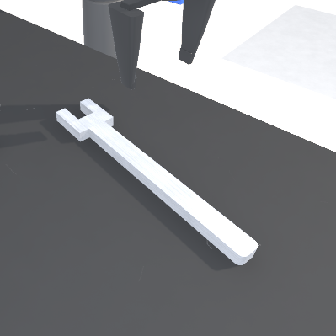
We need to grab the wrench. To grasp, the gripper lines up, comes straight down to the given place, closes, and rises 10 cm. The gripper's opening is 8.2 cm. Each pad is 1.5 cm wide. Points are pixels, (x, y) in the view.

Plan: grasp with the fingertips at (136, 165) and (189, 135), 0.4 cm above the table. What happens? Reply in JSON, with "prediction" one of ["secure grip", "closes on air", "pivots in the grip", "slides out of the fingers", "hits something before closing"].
{"prediction": "hits something before closing"}
